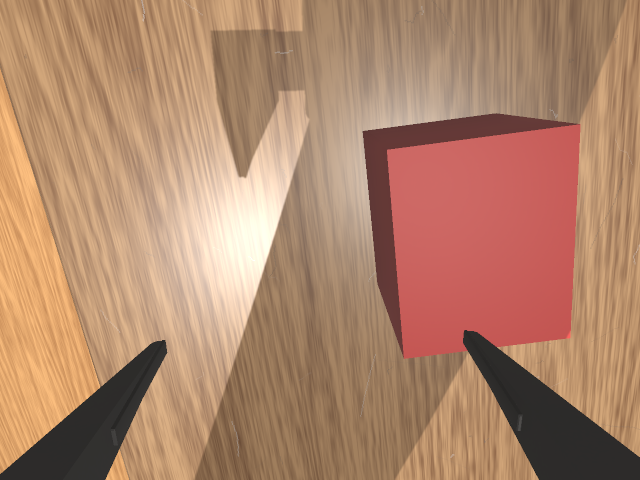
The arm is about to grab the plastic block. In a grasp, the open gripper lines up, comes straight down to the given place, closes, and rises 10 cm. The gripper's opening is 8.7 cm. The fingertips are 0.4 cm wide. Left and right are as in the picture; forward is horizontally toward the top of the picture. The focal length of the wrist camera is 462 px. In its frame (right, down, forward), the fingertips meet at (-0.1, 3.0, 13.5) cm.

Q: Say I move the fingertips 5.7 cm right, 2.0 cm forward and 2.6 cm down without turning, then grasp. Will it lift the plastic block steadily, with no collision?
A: No

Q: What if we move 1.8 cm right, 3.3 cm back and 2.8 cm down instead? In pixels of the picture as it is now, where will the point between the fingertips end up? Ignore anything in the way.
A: (363, 380)

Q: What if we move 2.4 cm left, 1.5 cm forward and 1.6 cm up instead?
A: (220, 323)
